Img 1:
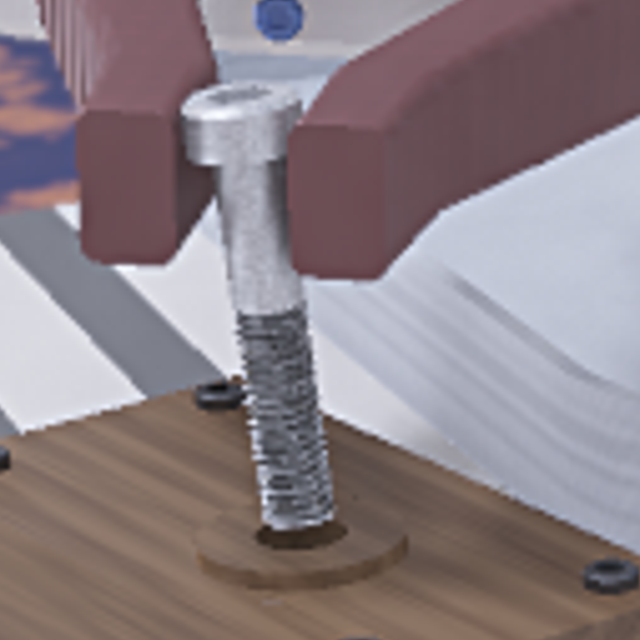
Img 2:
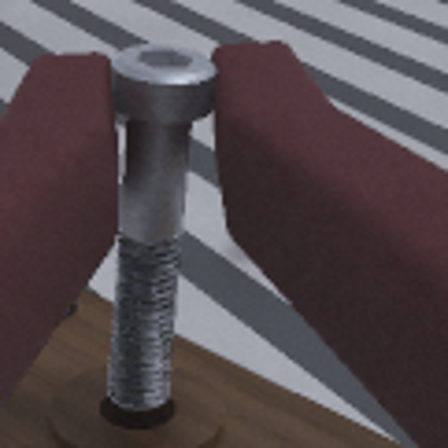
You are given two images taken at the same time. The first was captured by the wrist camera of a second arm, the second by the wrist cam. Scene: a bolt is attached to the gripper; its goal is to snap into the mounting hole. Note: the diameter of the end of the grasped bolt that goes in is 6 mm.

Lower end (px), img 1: (299, 516)
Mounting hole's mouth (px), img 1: (300, 533)
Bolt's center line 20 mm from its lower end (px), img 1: (265, 278)
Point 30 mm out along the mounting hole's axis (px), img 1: (273, 173)
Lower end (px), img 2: (137, 395)
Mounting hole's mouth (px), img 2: (137, 407)
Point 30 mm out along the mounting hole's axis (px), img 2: (137, 121)
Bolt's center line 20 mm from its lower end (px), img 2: (152, 209)
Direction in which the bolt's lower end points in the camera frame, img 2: [-0.08, 0.93, 0.35]
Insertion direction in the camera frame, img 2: [-0.01, 0.94, 0.34]
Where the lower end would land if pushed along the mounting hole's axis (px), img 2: (137, 408)
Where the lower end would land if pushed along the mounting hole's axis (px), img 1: (300, 533)
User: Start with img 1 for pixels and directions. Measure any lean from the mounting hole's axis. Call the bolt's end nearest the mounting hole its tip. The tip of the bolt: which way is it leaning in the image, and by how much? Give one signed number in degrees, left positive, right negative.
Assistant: -4°
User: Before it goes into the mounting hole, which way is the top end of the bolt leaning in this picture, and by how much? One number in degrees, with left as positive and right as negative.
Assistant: 4°
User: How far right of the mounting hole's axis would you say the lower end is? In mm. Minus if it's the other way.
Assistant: 0.0
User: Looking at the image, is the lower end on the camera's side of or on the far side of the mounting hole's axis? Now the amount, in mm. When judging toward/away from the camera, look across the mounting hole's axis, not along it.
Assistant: 0.0 mm
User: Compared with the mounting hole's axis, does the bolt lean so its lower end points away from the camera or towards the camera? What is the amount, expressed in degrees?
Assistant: 2 degrees towards
